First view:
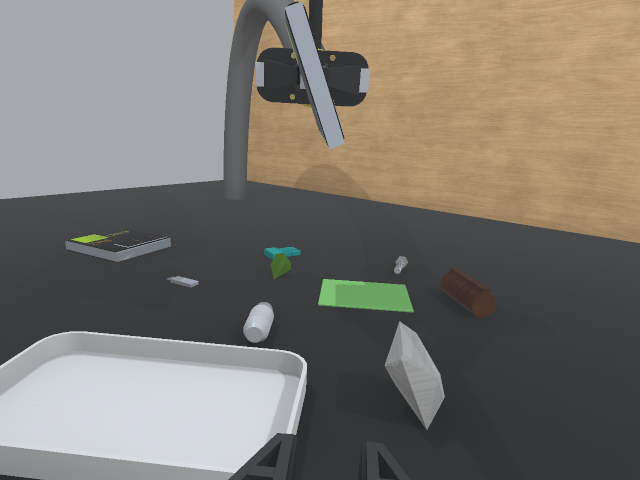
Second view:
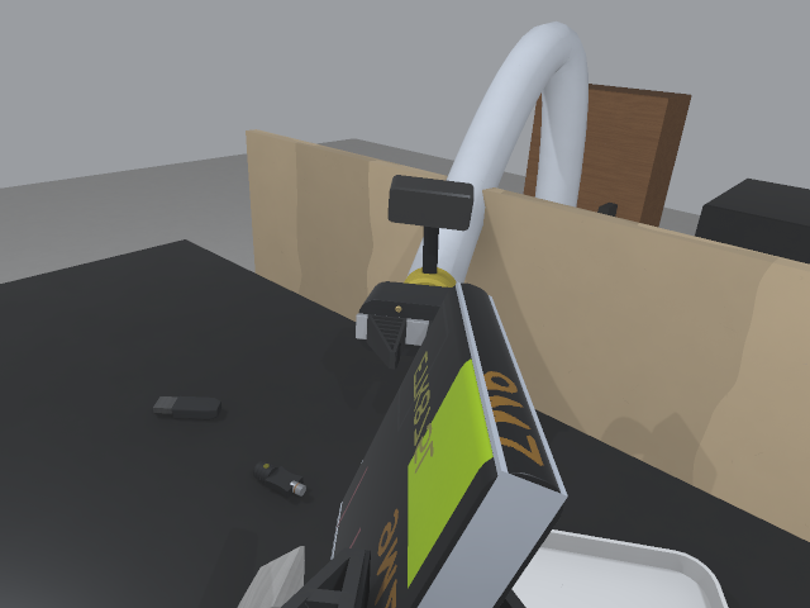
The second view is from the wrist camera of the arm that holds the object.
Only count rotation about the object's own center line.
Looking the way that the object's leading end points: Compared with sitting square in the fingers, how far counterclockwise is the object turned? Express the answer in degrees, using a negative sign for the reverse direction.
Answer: -21
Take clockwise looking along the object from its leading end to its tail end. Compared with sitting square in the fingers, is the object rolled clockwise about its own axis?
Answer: No
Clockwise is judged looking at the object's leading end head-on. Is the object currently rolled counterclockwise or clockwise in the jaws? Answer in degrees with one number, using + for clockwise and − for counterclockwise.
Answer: -21
